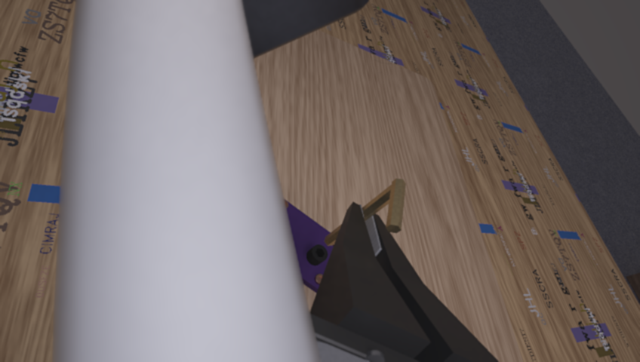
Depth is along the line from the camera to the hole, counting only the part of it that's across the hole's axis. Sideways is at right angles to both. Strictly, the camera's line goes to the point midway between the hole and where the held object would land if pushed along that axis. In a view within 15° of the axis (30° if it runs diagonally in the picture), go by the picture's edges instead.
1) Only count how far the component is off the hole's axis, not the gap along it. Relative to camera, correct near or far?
Far
